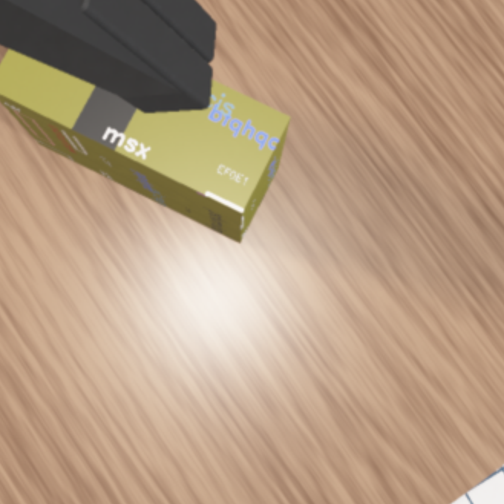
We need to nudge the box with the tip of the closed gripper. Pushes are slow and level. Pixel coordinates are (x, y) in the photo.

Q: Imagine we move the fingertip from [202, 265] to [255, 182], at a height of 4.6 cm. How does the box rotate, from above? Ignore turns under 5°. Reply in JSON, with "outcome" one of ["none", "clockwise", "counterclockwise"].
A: {"outcome": "counterclockwise"}
